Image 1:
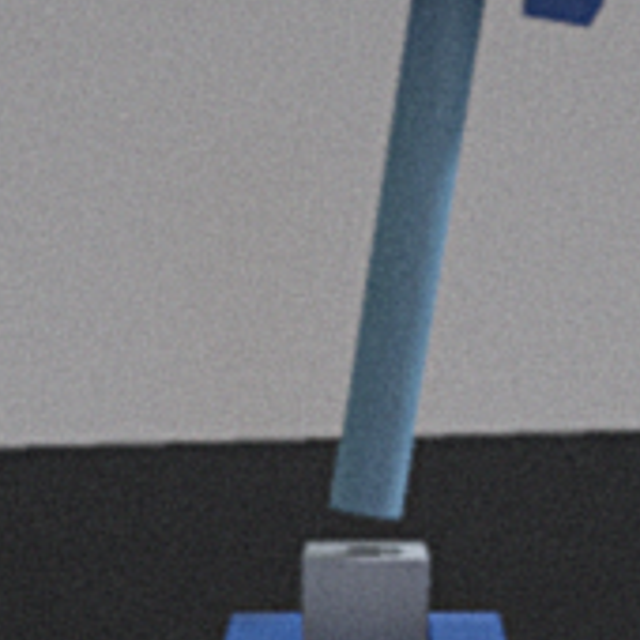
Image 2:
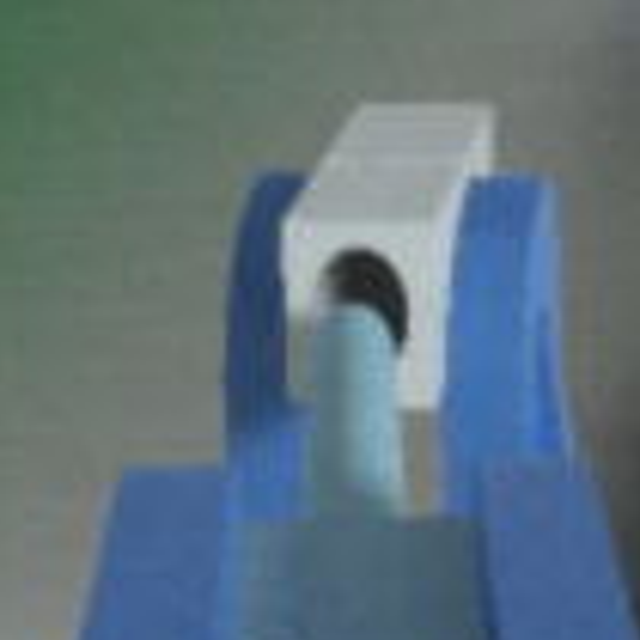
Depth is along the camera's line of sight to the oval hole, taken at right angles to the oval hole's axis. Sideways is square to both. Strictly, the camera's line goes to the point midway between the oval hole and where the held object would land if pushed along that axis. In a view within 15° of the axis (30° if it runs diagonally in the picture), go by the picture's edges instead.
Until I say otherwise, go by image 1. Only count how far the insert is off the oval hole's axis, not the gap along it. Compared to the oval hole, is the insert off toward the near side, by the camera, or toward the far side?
Toward the near side, 2 mm.

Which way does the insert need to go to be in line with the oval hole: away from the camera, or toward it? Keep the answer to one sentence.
It needs to go away from the camera.

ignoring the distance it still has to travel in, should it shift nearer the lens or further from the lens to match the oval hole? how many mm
further from the lens, 2 mm

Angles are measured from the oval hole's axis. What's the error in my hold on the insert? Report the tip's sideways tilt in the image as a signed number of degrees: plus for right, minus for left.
-9.3°

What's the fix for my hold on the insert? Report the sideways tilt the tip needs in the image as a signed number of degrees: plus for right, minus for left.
9.3°
